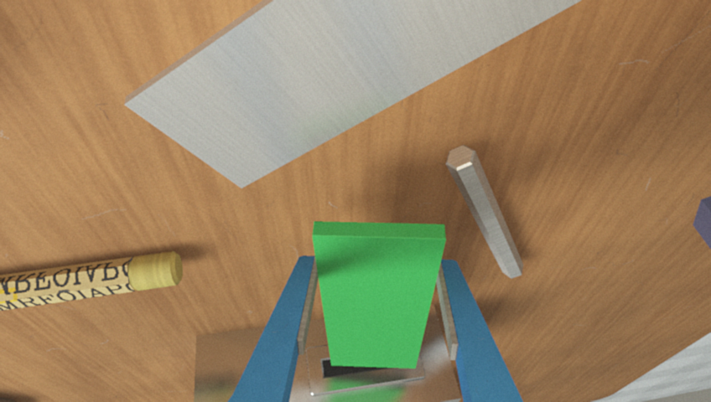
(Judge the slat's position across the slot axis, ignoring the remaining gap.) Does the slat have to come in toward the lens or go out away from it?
out

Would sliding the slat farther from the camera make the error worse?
No

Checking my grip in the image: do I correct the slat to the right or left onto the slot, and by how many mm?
Left, 3 mm

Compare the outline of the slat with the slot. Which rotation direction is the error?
Clockwise

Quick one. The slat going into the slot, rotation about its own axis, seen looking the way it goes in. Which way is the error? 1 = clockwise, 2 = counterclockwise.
1

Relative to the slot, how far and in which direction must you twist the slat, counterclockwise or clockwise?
Twist it 12° counterclockwise.

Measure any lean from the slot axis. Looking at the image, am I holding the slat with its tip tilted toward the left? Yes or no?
No

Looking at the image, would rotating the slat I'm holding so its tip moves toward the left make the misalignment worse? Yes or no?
No
